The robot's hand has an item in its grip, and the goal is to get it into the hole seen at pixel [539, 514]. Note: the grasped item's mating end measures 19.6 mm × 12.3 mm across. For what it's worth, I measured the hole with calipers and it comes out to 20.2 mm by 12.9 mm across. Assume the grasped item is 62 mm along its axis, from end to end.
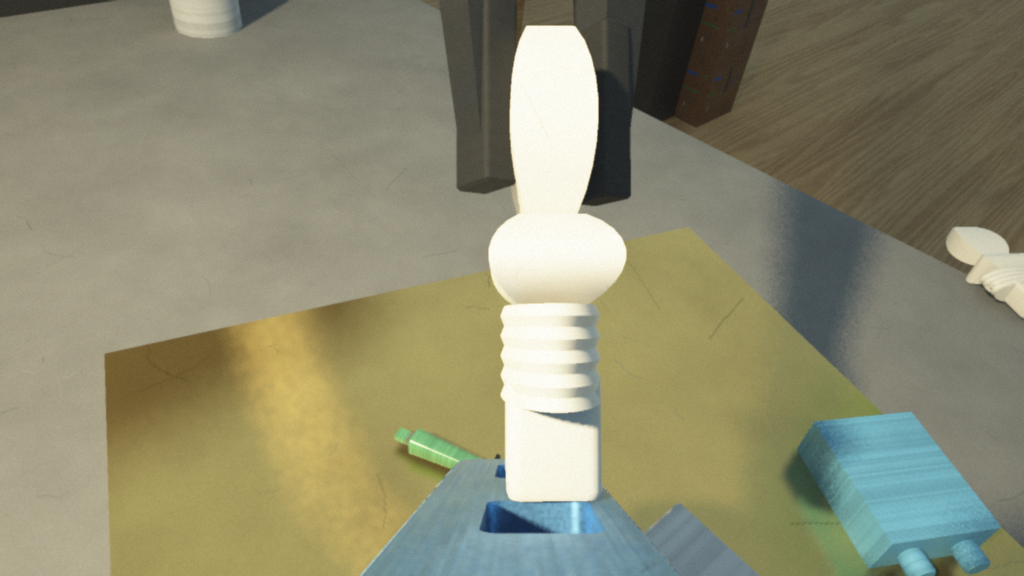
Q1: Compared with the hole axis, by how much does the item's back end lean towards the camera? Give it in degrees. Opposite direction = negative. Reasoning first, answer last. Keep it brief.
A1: If it were straight, the item would be seen about 82° from end-on
It's seen about 76° from end-on
Its back end leans 82 - 76 = 6° closer to the camera, so its tip points farther from the camera
Answer: 6
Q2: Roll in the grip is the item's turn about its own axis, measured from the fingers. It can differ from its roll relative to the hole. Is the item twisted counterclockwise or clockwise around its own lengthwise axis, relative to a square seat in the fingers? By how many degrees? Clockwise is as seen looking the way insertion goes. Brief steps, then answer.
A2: Across its tip, its midline runs from [508, 483] to [591, 482]
Square in the fingers, that would run from [514, 488] to [582, 477]
So it's rolled about 31° clockwise
Answer: 31 degrees clockwise
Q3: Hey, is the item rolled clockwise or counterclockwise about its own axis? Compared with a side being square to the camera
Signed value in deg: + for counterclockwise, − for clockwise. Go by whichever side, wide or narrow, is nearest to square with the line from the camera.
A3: 4
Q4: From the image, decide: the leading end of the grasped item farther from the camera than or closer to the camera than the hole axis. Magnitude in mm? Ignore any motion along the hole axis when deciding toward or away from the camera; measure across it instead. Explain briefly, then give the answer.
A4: Tip at [549, 483], hole at [539, 514]
Gap along the axis ≈ 1.1 mm
Pushed straight in, it lands at [549, 491]
Its miss has a component of 23.2 px farther from the camera
Scale that way ≈ 1.3 px/mm
Offset = 23.2 / 1.3 = 17.8 mm
Answer: 17.8 mm farther
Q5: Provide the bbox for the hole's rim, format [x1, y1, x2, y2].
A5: [478, 500, 607, 533]
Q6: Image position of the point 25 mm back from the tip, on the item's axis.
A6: [548, 305]
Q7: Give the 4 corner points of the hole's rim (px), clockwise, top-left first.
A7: [487, 500], [587, 500], [607, 533], [478, 533]
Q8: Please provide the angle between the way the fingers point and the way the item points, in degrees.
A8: 0
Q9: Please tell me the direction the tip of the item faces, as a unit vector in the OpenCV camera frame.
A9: [0.00, 1.00, -0.05]
